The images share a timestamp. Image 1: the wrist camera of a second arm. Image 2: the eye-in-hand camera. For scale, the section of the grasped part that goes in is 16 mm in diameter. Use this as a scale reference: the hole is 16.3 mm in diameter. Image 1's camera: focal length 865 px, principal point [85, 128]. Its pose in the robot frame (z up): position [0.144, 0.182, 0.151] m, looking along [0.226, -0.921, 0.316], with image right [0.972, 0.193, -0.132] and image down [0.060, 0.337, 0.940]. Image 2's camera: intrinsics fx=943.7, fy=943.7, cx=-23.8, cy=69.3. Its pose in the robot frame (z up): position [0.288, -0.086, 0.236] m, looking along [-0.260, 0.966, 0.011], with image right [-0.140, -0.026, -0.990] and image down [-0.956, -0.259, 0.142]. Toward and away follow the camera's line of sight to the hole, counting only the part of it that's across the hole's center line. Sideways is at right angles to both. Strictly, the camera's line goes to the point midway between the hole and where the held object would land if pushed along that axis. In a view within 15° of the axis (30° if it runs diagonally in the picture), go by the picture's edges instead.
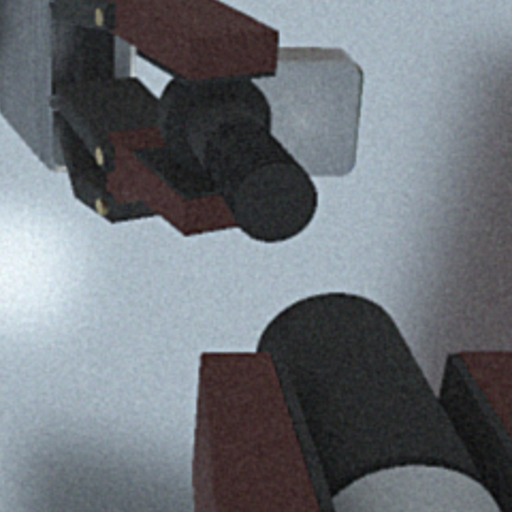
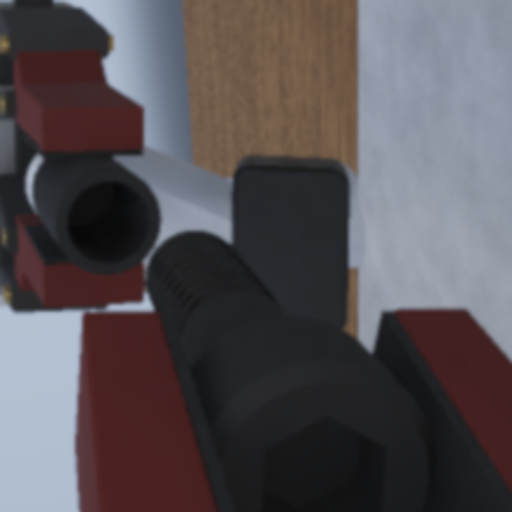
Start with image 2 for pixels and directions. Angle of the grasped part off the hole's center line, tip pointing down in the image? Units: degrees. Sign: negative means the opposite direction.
-5
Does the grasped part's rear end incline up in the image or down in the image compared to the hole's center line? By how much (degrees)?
5° down
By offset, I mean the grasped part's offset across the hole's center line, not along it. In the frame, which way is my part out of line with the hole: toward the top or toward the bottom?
bottom
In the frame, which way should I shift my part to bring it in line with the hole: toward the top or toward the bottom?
top
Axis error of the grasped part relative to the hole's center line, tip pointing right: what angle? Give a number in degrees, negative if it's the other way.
4
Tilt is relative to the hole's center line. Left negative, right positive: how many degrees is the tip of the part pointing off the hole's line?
4°
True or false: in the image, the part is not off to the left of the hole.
True
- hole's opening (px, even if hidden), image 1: [326, 351]
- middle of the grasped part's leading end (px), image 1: [277, 205]
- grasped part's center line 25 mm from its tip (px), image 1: [240, 155]
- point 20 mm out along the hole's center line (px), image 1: [295, 275]
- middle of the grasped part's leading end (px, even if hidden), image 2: [192, 275]
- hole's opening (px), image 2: [108, 222]
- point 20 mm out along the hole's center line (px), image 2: [134, 249]
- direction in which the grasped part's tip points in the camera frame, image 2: [-0.01, -0.16, 0.99]
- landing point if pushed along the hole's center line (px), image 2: [138, 225]
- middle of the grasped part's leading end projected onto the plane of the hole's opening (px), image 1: [326, 317]
